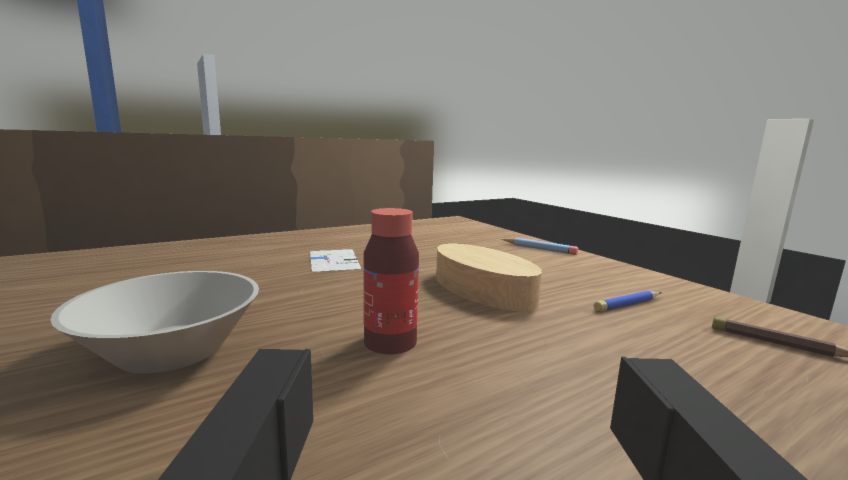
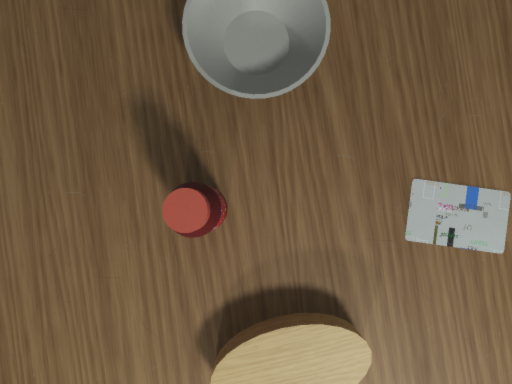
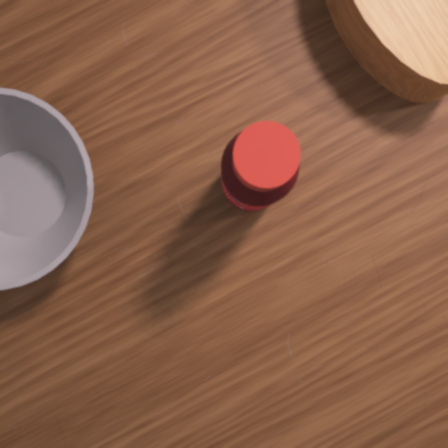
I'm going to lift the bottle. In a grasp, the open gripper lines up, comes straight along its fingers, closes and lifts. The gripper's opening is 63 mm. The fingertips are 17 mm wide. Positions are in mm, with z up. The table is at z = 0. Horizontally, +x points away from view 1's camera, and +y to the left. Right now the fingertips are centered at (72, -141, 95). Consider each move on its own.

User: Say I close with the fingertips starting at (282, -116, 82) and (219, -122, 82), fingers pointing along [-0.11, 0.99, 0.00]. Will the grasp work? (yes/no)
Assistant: no

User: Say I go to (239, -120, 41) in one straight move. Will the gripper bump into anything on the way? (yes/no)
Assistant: no

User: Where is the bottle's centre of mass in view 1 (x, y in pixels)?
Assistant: (391, 285)

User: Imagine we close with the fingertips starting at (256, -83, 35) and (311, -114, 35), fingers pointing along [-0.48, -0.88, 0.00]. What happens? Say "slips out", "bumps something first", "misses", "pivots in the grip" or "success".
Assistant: bumps something first

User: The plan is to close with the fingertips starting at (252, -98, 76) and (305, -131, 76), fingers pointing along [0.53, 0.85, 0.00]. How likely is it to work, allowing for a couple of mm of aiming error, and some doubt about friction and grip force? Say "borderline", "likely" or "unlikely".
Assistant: likely

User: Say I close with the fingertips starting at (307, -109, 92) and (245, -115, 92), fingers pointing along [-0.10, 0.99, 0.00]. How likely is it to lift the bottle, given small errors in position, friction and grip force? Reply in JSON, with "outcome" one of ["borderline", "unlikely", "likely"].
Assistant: {"outcome": "borderline"}
